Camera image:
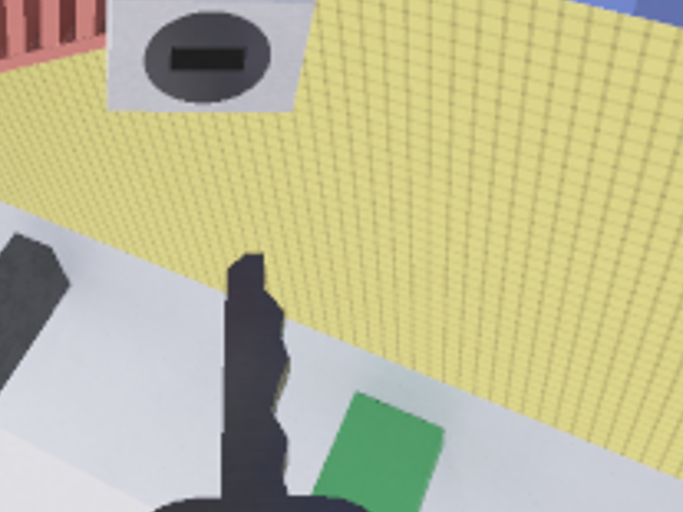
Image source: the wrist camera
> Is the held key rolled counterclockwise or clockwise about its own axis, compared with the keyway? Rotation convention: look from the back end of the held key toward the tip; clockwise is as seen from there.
Counterclockwise

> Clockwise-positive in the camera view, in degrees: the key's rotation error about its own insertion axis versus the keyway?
-6.7°

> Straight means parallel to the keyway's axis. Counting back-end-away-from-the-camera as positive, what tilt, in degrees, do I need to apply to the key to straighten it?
16.9 degrees

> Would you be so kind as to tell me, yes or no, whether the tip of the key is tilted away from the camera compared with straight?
Yes

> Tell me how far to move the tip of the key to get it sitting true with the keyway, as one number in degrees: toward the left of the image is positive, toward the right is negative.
4.5°

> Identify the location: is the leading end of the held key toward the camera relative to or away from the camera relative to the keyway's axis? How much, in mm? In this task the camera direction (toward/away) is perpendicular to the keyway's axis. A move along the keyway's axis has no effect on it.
Away, 30.6 mm

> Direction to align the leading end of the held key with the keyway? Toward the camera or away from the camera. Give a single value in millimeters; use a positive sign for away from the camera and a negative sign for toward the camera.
-30.6
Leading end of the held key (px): (255, 260)
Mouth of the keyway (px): (207, 59)
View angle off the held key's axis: 39.4°
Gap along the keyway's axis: 3.5 mm
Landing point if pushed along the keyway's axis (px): (252, 236)
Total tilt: 17.4°
